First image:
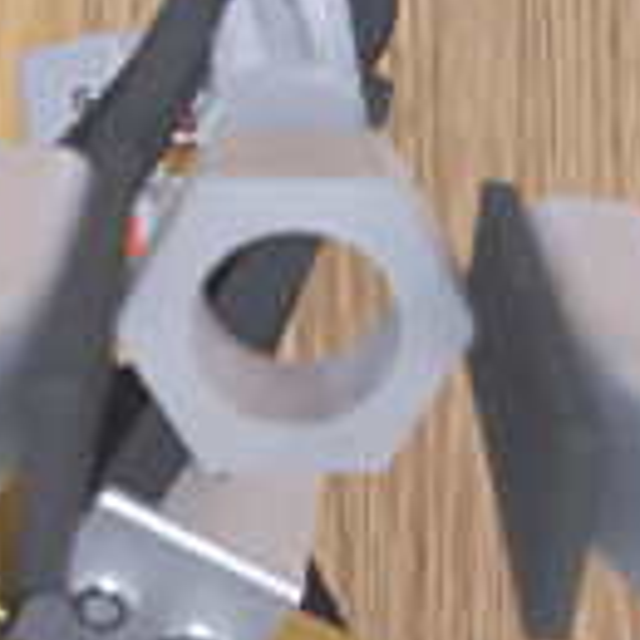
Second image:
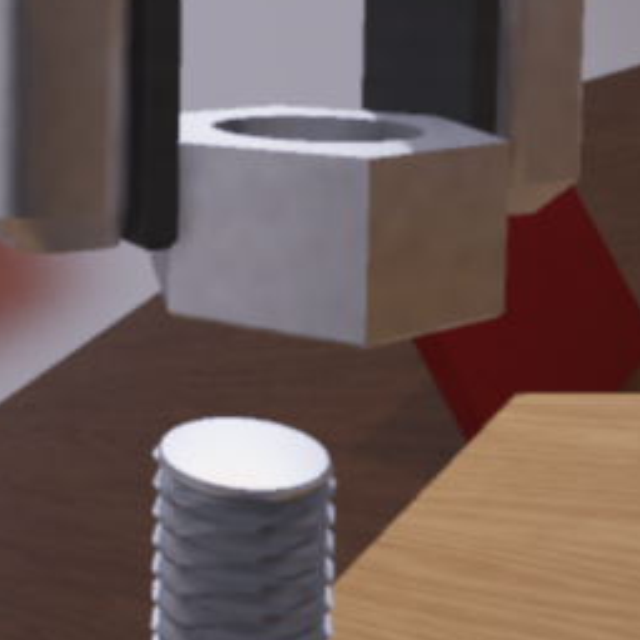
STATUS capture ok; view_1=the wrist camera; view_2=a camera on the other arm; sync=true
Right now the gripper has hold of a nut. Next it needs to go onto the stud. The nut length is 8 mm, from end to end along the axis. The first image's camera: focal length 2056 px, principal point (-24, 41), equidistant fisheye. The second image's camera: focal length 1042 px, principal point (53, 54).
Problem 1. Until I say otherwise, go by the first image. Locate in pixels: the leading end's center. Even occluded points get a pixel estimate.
(297, 270)
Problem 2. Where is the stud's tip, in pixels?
(283, 143)
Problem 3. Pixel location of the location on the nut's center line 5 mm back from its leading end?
(295, 304)
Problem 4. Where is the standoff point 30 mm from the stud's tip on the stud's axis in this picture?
(282, 330)
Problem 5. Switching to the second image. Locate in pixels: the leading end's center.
(312, 289)
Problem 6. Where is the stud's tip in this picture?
(243, 451)
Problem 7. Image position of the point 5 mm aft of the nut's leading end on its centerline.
(313, 194)
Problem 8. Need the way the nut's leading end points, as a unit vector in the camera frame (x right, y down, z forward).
[0.00, 1.00, 0.07]
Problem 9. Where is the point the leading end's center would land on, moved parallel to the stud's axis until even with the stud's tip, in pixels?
(308, 478)
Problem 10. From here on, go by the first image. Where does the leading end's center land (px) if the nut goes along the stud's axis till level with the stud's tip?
(296, 213)
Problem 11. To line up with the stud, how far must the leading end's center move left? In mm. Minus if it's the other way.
0.7
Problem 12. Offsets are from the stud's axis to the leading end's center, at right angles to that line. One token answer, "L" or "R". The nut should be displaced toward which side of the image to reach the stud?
L
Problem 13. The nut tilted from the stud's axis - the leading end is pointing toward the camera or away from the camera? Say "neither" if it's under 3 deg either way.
neither
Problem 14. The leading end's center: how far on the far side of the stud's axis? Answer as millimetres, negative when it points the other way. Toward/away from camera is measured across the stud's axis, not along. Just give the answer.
4.3
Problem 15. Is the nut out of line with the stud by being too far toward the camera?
No
